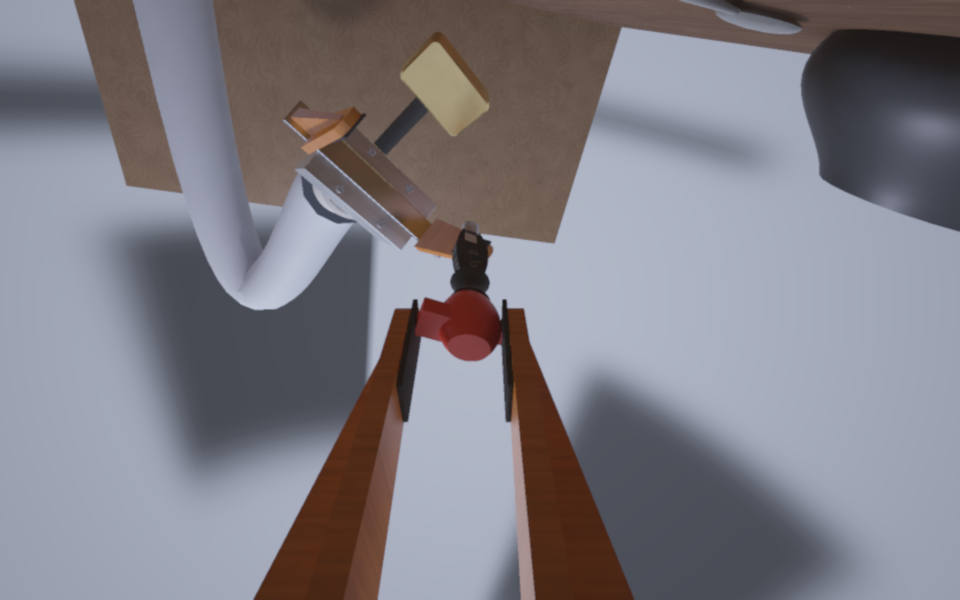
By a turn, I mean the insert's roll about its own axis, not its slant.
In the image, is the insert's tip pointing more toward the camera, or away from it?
Away
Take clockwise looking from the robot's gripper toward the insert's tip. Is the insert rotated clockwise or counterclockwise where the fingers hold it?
Clockwise
